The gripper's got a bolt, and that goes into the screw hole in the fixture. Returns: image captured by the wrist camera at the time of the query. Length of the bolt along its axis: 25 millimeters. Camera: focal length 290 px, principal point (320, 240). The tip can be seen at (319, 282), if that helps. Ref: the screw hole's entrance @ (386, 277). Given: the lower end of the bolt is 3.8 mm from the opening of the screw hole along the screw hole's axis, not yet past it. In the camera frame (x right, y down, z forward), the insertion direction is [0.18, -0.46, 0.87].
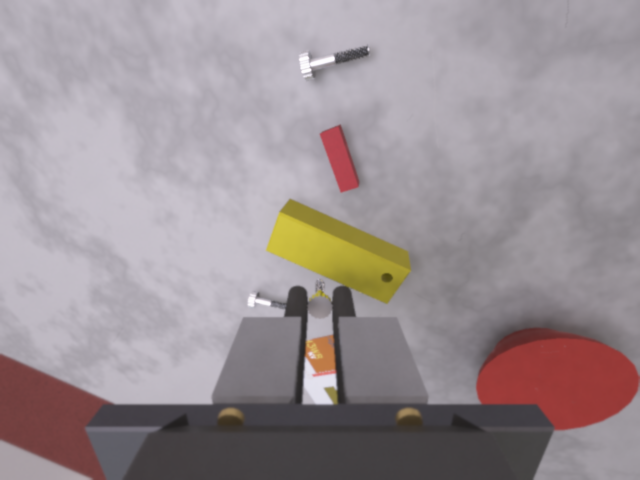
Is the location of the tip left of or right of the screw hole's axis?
left

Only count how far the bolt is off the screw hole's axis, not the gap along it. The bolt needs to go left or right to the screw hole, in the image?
Right

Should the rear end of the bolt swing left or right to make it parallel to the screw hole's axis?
left

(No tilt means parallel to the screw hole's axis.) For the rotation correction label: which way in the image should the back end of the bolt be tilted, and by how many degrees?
Left, 9.2°

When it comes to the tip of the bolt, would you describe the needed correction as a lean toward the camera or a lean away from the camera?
Toward

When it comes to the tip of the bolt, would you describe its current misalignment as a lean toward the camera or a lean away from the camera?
Away

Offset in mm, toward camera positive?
-5.9 mm

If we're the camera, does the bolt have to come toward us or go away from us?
toward us

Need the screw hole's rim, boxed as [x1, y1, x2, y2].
[380, 272, 392, 282]

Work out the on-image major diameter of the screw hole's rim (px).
12

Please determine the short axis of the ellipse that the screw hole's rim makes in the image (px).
10

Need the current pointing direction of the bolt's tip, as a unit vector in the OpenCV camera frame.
[0.00, -0.24, 0.97]

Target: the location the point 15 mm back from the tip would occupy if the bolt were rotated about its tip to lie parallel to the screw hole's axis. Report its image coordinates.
(313, 304)

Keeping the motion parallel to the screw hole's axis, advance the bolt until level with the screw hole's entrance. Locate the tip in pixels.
(321, 278)
